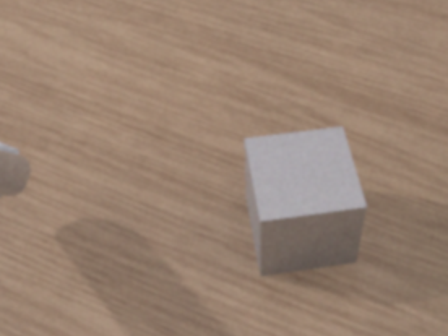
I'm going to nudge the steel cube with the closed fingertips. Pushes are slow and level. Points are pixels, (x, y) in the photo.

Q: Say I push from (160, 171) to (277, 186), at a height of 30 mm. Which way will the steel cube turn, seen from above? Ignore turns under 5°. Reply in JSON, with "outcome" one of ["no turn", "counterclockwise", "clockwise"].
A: {"outcome": "no turn"}
